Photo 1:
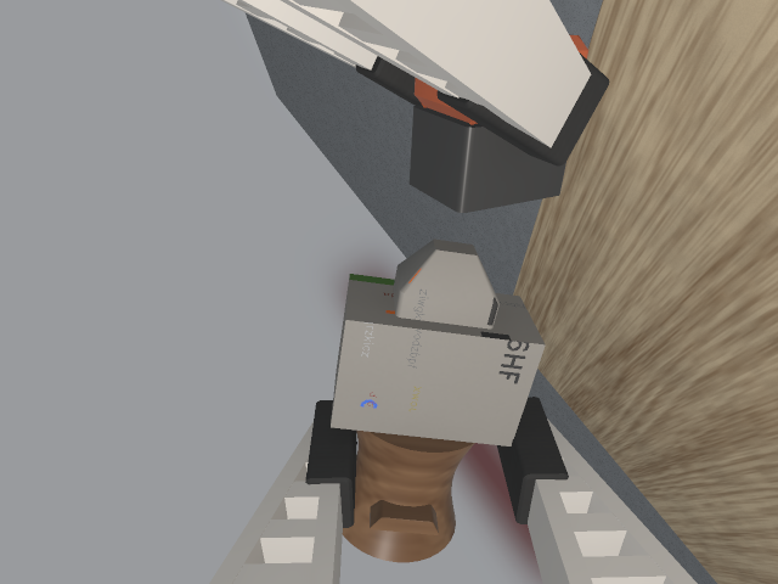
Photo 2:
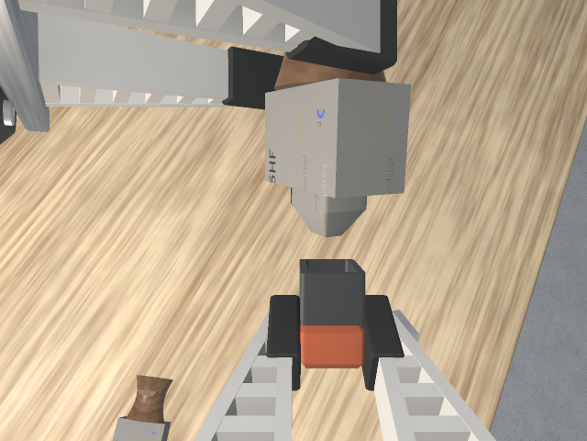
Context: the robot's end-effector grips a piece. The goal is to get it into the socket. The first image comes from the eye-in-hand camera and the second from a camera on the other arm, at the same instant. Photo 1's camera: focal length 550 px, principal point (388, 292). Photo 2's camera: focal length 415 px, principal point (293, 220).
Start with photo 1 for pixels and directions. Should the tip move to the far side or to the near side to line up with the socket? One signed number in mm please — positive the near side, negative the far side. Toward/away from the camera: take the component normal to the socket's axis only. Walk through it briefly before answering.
Photo 1: tip at (455, 247), socket at (483, 188)
Photo 2: tip at (326, 233), socket at (329, 265)
Let g be the gap along the axis, d the offset away from photo 1's camera, and s the offset to the right in photo 1
s ≈ -3.6 mm
In photo 1 it looks 10.2 mm out along the axis: 0.95 g - 0.32 d - 0.01 s = 10.2
In photo 2 it looks -0.9 mm across the axis (right is positive): 0.72 d - 0.69 s = -0.9
Solving: g = 9.1 mm, d = -4.7 mm
Answer: -4.7

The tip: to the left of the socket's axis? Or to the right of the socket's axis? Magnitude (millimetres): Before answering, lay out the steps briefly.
Tip at (455, 247), socket at (483, 188)
Gap along the axis ≈ 9.1 mm
Pushed straight in, it lands at (460, 196)
Its miss has a component of 22.2 px left
Scale that way ≈ 6.1 px/mm
Offset = 22.2 / 6.1 = 3.6 mm
Answer: left, 3.6 mm

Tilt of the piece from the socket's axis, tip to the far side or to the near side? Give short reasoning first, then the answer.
Tip at (455, 247)
50 mm back along its center line: (404, 465)
If it were straight, that would be at (432, 458)
The difference has a component of 13.3 px to the near side
At about 3.57 px/mm, that's 13.3 / 3.57 = 3.7 mm
Its back end leans asin(3.7 / 50) = 4° that way, so its tip points to the far side
Answer: far side

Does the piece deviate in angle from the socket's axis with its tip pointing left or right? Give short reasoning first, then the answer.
Tip at (455, 247)
50 mm back along its center line: (404, 465)
If it were straight, that would be at (432, 458)
The difference has a component of 26.1 px left
At about 4.72 px/mm, that's 26.1 / 4.72 = 5.5 mm
Its back end leans asin(5.5 / 50) = 6° that way, so its tip points right
Answer: right

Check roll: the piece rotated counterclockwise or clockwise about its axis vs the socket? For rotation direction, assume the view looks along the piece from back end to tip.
counterclockwise

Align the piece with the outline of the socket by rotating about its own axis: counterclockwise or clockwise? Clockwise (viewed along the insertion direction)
clockwise

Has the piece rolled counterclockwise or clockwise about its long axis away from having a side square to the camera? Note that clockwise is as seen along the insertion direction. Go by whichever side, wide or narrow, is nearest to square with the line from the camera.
clockwise

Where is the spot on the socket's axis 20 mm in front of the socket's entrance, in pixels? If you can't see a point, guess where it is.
(470, 291)

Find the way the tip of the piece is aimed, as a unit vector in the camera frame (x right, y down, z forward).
[0.16, -0.88, -0.44]

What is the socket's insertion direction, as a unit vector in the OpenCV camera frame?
[0.04, -0.87, -0.50]

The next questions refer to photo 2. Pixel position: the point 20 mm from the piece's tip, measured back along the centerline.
(328, 151)

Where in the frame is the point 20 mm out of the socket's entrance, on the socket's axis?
(330, 189)

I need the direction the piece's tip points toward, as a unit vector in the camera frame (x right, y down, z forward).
[-0.01, 0.98, 0.20]

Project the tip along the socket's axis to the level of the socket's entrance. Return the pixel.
(325, 269)
